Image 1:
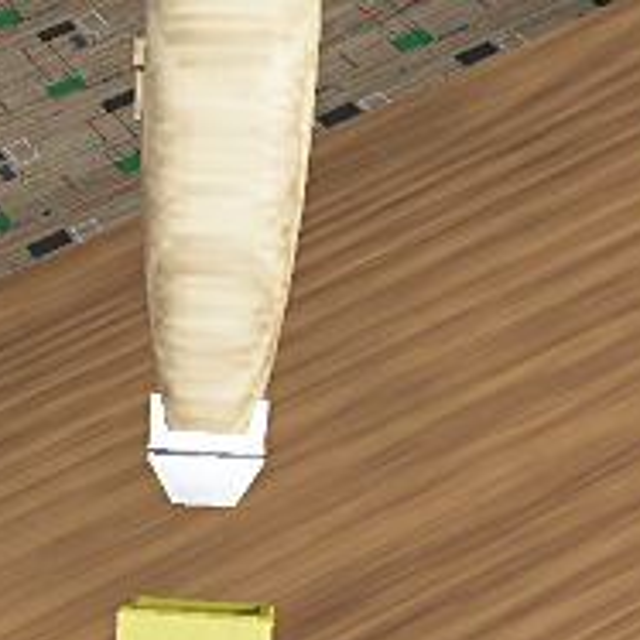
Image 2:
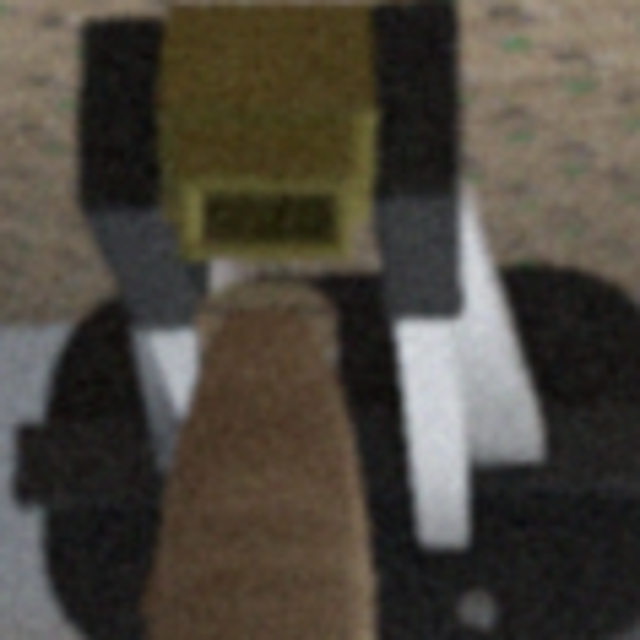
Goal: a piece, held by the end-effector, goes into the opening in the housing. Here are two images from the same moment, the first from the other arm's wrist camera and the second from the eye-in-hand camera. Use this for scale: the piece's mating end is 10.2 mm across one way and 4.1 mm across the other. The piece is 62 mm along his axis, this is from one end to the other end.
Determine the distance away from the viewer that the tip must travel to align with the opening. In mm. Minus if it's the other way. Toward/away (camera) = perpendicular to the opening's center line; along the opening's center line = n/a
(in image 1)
0
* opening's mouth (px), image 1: [198, 606]
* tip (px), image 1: [204, 503]
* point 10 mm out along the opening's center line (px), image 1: [204, 496]
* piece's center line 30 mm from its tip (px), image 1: [226, 134]
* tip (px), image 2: [265, 295]
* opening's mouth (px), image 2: [265, 221]
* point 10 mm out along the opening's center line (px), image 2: [265, 300]
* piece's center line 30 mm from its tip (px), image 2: [262, 574]
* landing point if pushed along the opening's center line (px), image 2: [265, 221]
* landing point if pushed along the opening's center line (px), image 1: [198, 606]
